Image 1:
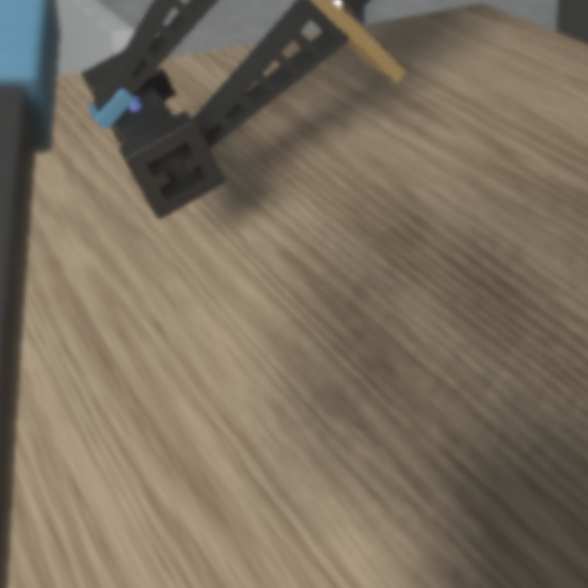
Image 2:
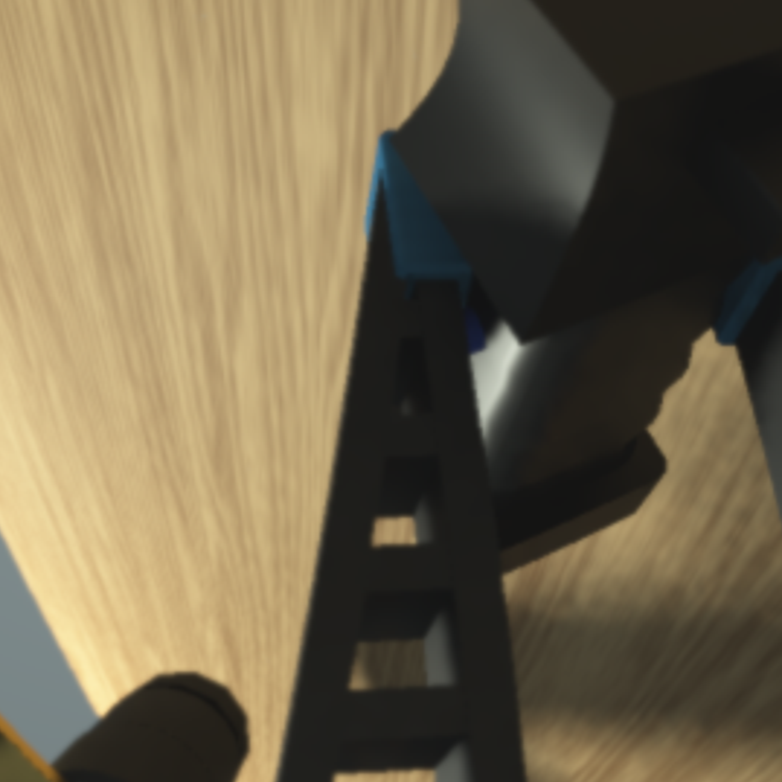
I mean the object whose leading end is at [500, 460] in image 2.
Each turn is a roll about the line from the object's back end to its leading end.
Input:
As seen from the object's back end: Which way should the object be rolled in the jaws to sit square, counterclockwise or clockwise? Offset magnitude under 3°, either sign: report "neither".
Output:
Clockwise

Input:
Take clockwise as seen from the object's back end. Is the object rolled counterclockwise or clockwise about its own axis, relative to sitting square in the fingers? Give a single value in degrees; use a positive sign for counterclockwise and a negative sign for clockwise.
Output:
21

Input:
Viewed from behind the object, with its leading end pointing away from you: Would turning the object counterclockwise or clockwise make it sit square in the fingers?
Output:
Clockwise

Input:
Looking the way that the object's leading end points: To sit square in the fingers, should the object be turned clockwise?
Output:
Yes
